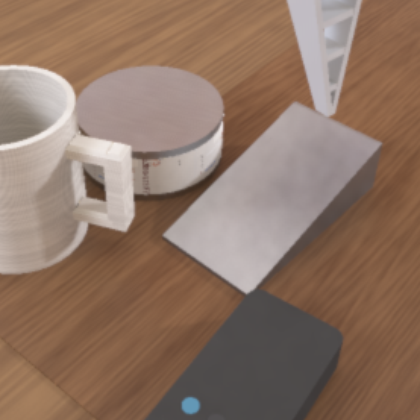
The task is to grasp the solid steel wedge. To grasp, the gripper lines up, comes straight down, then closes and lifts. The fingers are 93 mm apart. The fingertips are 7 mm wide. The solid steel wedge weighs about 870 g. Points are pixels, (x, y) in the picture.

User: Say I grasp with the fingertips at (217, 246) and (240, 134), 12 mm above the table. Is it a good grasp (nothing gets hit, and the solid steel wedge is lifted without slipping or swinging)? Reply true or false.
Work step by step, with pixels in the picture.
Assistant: Way in: clear.
The fingers overlap it by 7 mm from their tips.
They meet a corner or a slope.
That's too steep for friction to hold.
Answer: false
